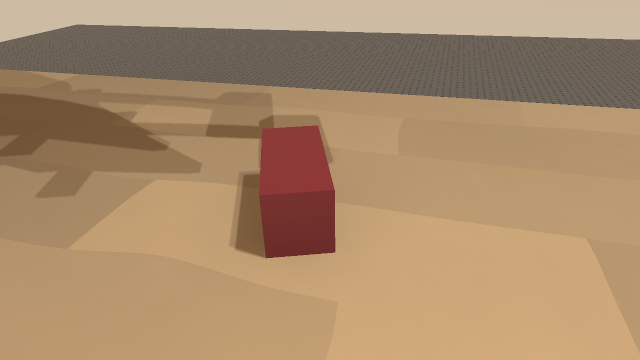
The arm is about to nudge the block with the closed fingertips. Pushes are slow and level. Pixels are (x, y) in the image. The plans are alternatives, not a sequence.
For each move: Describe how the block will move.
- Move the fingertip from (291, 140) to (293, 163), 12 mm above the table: It slides along with almost no turn.
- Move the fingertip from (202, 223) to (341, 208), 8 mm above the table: It slides, and turns counterclockwise by about 50° (seen from above).
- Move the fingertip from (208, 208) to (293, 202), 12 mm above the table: It slides, and turns counterclockwise by about 20° (seen from above).
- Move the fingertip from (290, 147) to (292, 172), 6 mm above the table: It slides along with almost no turn.
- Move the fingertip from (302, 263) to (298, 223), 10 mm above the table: It slides along with almost no turn.
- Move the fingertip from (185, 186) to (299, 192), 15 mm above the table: It slides, and turns counterclockwise by about 25° (seen from above).
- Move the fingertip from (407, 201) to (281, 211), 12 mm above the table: It slides, and turns clockwise by about 35° (seen from above).
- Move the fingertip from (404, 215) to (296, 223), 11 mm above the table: It slides, and turns clockwise by about 25° (seen from above).
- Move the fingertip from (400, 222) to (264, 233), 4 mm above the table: It slides, and turns clockwise by about 45° (seen from above).
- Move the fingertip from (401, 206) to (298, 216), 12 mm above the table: It slides, and turns clockwise by about 25° (seen from above).
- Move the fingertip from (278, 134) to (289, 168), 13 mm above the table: It slides along with almost no turn.
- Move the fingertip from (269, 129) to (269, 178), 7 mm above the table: It slides, and turns counterclockwise by about 10° (seen from above).
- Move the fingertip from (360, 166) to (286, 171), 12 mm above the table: It slides, and turns counterclockwise by about 30° (seen from above).
